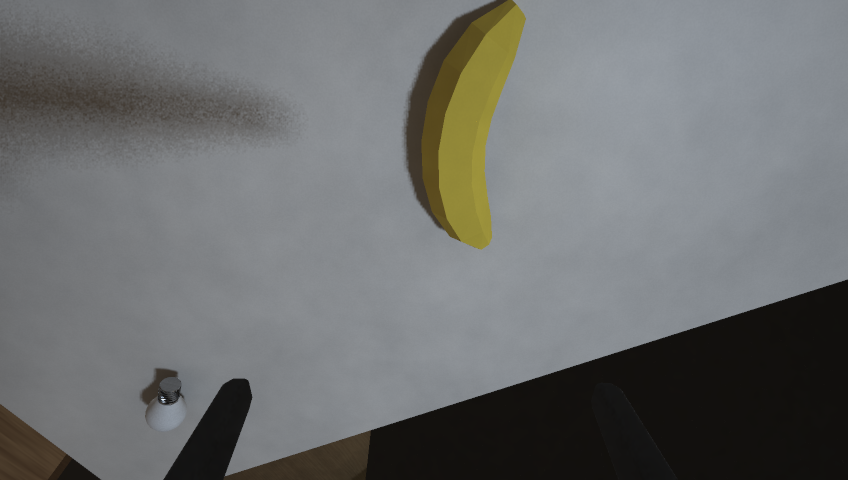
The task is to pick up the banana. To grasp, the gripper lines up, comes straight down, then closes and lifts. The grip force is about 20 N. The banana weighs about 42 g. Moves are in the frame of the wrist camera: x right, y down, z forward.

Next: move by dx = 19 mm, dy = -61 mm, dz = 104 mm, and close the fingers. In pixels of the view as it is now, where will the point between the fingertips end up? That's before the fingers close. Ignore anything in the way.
[469, 157]

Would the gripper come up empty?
Yes.

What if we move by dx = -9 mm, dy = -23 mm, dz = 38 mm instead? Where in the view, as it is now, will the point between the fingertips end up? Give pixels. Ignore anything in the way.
[388, 257]

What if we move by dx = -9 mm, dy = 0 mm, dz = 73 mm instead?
[395, 320]

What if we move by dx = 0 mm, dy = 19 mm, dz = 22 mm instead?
[423, 444]

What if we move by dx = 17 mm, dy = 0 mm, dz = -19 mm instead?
[543, 436]

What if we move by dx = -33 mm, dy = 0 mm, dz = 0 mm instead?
[241, 391]

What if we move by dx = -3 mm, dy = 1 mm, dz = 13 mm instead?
[407, 376]
